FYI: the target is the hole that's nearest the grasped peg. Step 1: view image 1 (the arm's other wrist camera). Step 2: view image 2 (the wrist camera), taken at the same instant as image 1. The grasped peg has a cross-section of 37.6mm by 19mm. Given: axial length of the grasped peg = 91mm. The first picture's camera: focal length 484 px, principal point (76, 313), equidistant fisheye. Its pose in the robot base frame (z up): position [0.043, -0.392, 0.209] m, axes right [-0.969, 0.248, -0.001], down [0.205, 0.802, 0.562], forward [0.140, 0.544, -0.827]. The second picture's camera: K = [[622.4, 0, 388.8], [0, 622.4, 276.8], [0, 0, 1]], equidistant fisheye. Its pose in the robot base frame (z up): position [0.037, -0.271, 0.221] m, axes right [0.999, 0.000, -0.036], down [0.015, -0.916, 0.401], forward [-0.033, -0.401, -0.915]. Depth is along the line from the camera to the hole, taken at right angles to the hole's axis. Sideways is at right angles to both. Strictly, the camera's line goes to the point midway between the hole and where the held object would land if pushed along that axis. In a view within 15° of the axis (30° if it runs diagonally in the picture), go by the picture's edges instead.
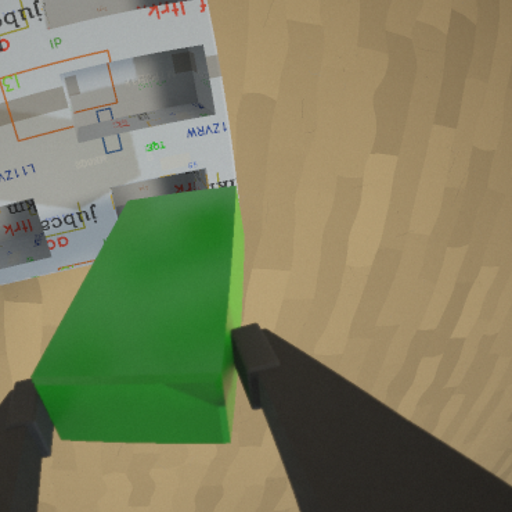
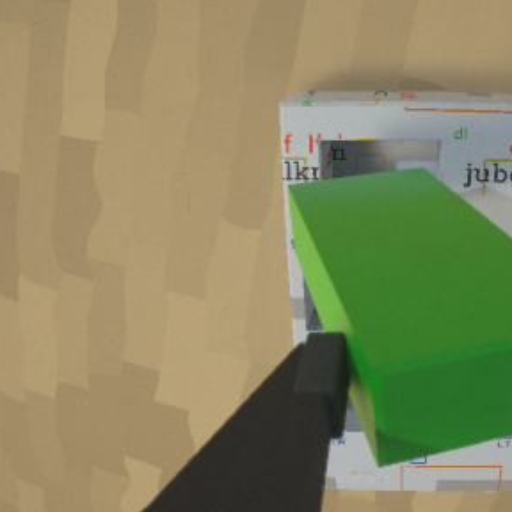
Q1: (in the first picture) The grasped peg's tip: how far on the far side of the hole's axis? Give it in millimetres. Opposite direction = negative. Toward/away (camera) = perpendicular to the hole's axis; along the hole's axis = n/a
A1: -2
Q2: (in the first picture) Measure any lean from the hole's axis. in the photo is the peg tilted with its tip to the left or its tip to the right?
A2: right
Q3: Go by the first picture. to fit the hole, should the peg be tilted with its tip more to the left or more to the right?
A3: left
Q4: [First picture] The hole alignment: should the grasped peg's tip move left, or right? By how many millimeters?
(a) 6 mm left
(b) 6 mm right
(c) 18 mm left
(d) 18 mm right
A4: a
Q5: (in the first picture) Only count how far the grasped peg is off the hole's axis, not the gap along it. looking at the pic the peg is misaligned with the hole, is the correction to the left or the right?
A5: to the left
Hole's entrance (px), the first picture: (162, 201)
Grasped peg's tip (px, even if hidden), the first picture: (186, 216)
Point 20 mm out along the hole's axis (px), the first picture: (171, 220)
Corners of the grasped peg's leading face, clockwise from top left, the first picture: (132, 201), (233, 188), (240, 232), (143, 243)
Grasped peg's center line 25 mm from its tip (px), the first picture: (177, 251)
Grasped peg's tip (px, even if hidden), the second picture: (357, 207)
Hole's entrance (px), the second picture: (380, 170)
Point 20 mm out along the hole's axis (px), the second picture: (377, 187)
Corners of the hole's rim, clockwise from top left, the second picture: (319, 140), (441, 141), (440, 201), (321, 199)
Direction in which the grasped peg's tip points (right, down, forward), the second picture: [-0.27, -0.41, 0.87]
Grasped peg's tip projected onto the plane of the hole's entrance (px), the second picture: (365, 182)
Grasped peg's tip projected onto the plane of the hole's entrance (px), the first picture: (172, 190)
